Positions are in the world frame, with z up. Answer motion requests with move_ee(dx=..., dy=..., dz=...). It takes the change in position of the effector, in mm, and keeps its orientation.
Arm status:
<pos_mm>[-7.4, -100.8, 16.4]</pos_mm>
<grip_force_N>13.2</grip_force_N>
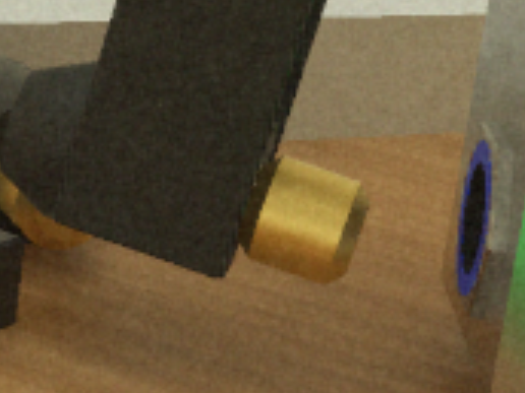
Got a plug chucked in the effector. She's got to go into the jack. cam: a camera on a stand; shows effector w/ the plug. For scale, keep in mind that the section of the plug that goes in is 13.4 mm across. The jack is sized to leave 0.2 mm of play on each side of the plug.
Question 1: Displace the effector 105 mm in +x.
move_ee(dx=105.0, dy=0.0, dz=0.0)
